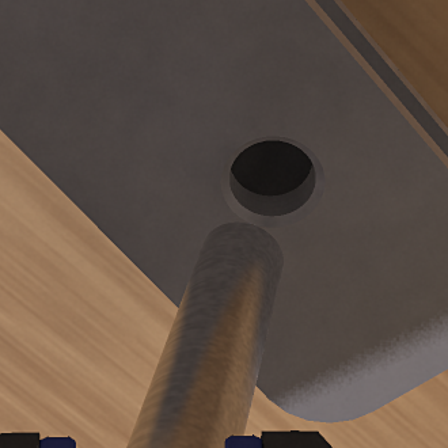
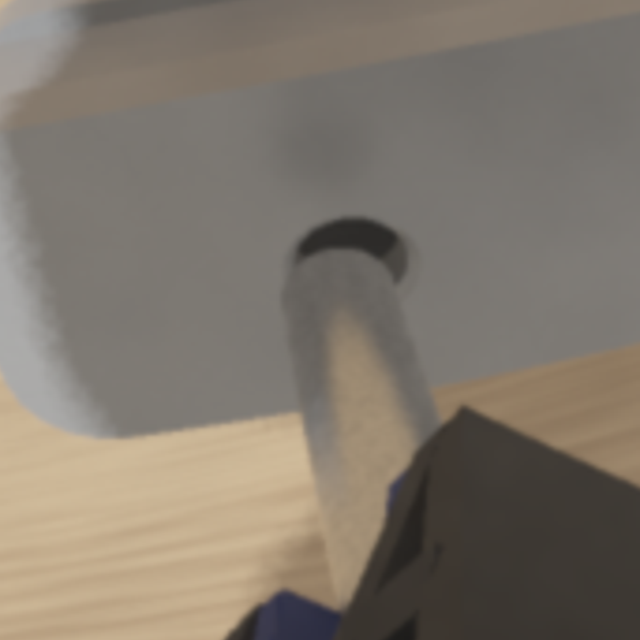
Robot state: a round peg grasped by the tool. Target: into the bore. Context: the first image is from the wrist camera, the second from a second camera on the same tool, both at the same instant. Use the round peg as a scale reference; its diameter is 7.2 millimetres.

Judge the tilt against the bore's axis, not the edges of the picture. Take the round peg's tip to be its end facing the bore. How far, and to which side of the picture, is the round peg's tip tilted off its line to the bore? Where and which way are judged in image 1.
10° to the right

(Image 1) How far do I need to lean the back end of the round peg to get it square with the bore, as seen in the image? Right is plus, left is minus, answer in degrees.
10°

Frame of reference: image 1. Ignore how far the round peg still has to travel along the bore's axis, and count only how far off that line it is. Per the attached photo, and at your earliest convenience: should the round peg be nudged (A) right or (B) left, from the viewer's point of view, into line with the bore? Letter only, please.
A

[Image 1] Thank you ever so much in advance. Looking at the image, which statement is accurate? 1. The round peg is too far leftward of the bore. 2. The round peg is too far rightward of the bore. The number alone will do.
1

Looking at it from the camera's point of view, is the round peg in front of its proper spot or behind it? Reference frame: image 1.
behind

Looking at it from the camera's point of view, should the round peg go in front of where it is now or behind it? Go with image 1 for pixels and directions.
front

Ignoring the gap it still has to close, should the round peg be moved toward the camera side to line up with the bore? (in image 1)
Yes
